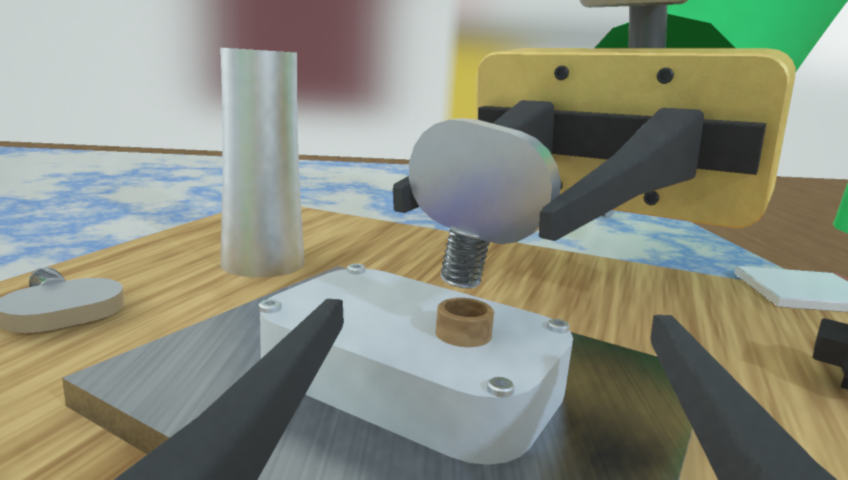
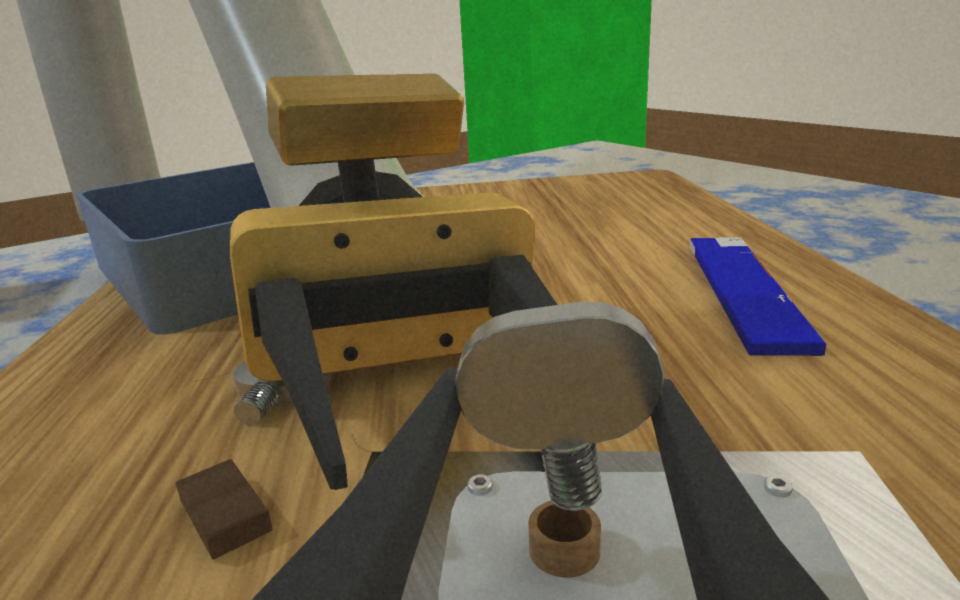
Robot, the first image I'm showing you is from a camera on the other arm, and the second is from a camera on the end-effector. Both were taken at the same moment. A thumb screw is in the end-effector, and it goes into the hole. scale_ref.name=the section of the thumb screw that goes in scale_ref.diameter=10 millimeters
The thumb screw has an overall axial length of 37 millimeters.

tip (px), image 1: (460, 279)
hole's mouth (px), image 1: (465, 308)
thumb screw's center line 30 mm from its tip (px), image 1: (486, 156)
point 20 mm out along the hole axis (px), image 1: (473, 227)
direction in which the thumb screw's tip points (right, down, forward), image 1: [-0.17, 0.92, 0.36]
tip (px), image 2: (575, 493)
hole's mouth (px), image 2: (564, 521)
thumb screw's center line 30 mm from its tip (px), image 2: (553, 350)
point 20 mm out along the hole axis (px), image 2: (563, 433)
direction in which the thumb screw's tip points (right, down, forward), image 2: [0.18, 0.91, 0.37]
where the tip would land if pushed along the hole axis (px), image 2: (575, 521)
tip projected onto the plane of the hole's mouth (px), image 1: (457, 305)
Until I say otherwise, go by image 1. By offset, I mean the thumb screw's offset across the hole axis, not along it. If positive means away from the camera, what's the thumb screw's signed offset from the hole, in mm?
+0.9 mm
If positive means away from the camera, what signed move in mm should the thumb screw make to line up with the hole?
-0.9 mm
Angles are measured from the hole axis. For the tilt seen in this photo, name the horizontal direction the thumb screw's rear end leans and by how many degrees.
Right, 7°
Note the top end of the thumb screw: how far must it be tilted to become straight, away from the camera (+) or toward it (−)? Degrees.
3°
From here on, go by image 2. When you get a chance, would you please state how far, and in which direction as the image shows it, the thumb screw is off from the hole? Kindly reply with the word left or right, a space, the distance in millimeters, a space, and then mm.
right 2.2 mm
